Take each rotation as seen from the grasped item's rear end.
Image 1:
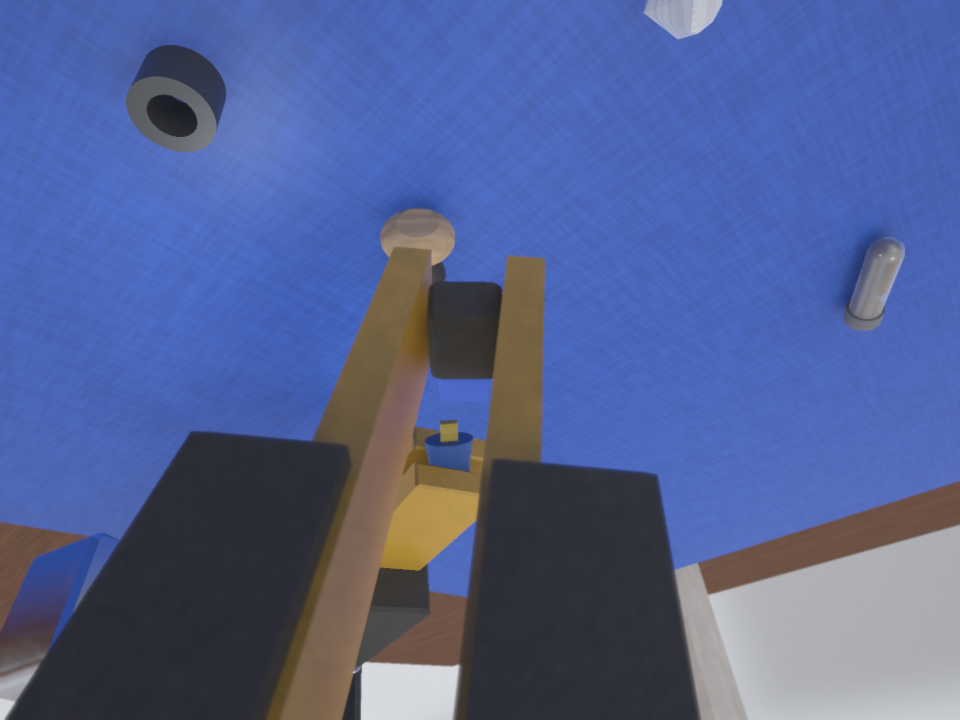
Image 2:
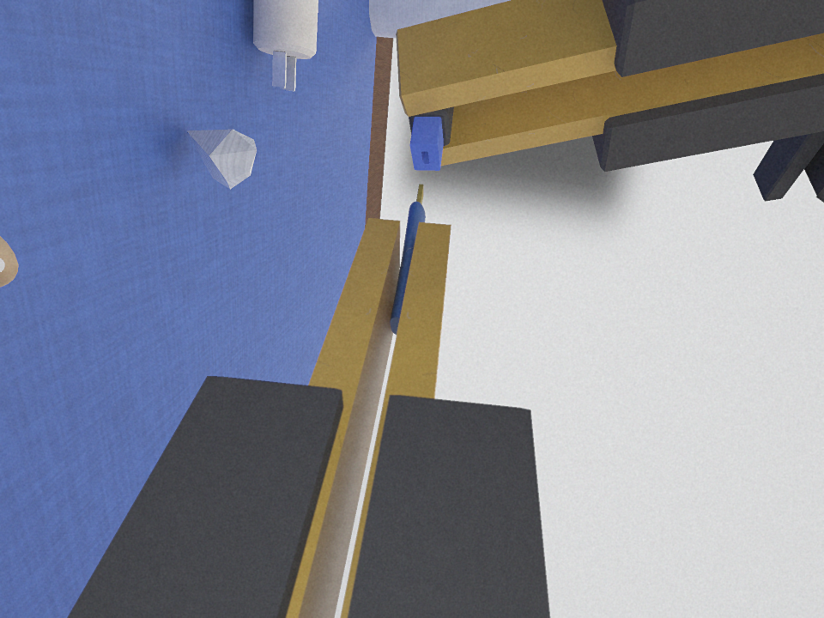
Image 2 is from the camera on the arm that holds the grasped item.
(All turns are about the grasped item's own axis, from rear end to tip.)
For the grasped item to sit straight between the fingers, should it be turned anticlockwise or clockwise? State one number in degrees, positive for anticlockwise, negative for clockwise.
0.0

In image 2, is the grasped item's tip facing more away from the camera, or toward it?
away

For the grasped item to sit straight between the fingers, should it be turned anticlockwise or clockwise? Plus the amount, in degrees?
0.0 degrees
